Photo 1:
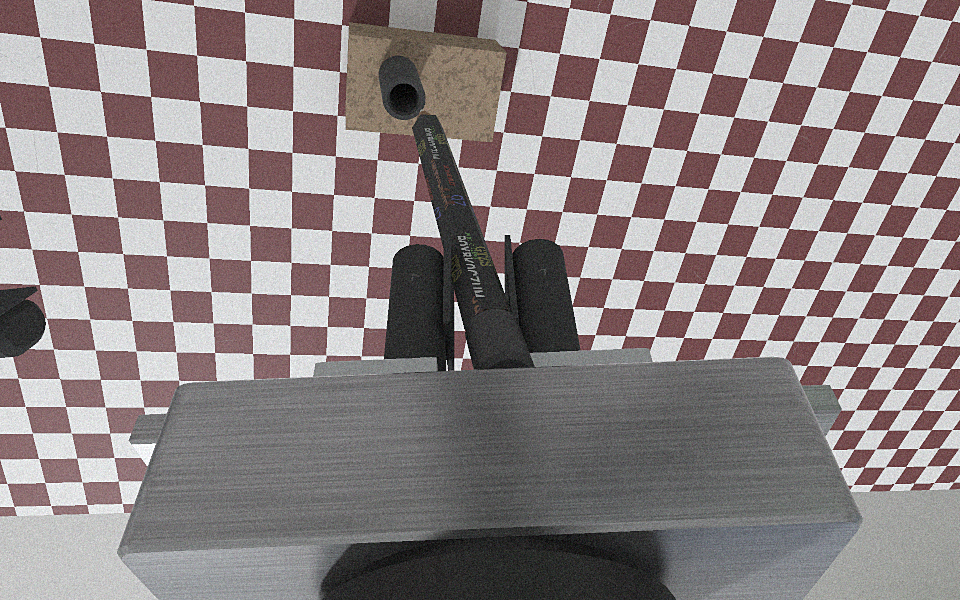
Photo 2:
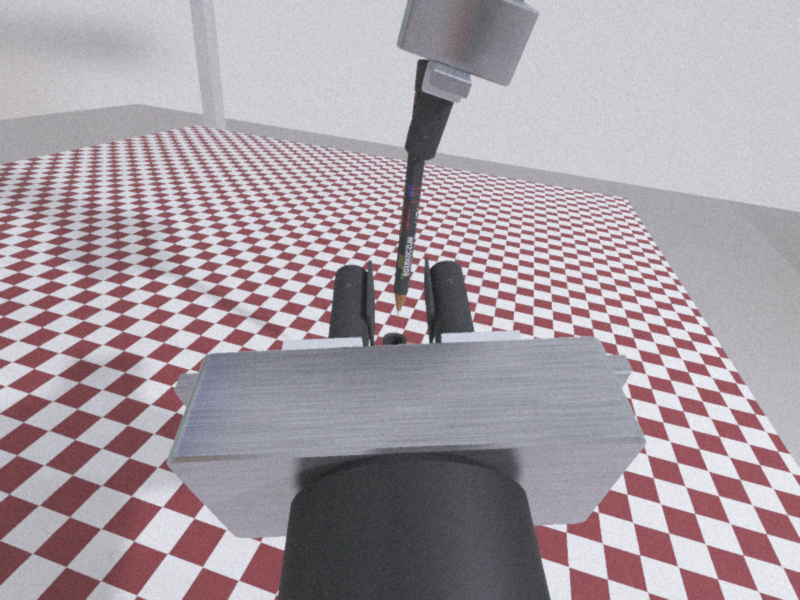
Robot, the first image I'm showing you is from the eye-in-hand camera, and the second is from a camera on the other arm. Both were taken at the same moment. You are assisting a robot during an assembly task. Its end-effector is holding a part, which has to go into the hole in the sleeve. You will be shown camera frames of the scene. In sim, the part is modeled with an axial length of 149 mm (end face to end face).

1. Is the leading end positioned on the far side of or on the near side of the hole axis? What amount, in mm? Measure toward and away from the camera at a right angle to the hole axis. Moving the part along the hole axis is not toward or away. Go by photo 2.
far side, 5.2 mm
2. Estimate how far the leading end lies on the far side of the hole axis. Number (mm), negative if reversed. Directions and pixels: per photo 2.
5.2
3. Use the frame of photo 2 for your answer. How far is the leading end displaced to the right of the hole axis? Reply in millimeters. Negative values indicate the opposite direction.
0.2
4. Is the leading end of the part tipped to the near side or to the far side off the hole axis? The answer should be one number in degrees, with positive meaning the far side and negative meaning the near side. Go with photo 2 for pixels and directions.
0
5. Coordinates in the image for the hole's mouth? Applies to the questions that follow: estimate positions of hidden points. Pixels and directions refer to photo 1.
(404, 98)
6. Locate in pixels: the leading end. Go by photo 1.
(422, 110)
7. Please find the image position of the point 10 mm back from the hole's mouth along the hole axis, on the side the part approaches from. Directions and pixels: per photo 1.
(406, 106)
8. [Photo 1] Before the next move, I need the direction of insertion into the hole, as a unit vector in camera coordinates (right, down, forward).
[-0.17, -0.54, 0.82]
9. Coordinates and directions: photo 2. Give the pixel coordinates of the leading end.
(398, 315)
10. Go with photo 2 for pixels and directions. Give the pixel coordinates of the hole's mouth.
(394, 339)
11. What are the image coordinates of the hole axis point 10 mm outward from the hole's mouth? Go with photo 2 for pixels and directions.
(396, 326)
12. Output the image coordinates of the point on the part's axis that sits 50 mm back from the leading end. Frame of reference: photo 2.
(406, 246)
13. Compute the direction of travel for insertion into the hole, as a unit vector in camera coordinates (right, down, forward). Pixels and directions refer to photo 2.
[-0.10, 0.85, 0.51]
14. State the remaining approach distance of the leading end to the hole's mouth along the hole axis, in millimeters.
15.6 mm
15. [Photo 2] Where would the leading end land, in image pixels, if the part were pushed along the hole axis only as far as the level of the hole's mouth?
(395, 334)
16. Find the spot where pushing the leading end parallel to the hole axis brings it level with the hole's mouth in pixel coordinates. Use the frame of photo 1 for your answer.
(417, 97)
